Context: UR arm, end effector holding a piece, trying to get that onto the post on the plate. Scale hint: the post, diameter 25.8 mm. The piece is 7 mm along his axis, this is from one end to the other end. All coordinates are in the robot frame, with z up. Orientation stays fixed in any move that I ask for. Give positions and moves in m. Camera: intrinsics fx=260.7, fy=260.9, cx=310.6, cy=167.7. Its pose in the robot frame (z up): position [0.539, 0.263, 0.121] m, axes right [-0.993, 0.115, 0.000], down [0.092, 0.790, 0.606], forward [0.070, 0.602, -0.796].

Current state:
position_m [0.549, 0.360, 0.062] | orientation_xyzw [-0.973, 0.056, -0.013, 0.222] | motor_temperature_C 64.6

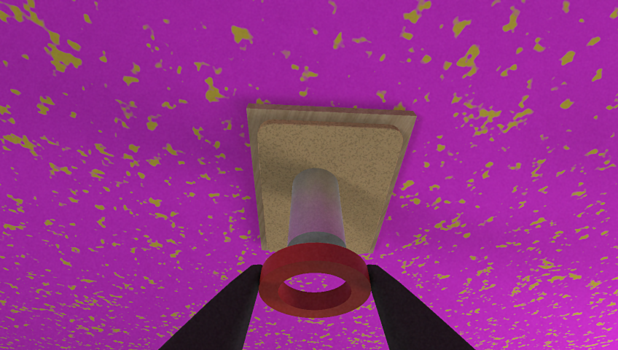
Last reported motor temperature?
64.6 C
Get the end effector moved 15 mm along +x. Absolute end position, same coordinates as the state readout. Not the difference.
[0.564, 0.360, 0.062]
